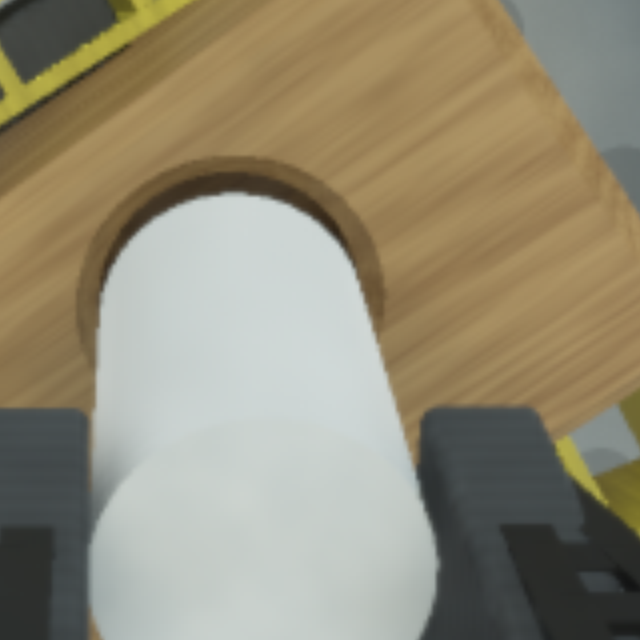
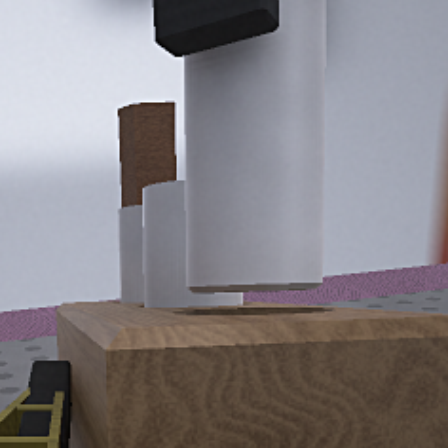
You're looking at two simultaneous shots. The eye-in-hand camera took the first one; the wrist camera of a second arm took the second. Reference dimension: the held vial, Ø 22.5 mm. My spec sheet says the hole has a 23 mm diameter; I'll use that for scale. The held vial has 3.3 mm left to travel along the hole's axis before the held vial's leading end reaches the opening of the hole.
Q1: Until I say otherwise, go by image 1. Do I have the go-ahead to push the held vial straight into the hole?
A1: Yes. It's lined up and straight, so slide it straight in.
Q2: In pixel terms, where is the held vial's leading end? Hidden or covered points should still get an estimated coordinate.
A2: (230, 317)
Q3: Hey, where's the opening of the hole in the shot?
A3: (230, 306)
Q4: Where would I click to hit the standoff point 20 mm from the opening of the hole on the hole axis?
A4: (246, 391)
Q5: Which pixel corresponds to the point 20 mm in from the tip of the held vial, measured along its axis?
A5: (241, 408)
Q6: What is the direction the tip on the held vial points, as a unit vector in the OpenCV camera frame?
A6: [0.01, -0.43, 0.90]
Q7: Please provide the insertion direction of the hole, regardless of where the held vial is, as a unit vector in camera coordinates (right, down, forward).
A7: [-0.02, -0.42, 0.91]
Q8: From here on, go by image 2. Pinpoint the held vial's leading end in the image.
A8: (253, 291)
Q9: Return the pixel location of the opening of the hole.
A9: (251, 310)
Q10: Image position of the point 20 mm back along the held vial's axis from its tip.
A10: (252, 171)
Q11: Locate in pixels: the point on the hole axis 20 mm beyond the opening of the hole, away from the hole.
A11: (251, 190)
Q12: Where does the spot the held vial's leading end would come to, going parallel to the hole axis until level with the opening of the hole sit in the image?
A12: (253, 310)
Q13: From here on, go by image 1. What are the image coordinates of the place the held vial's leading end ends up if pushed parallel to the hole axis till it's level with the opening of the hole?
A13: (228, 305)
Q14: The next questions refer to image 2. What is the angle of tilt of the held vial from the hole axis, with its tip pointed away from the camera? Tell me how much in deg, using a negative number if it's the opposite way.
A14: -1
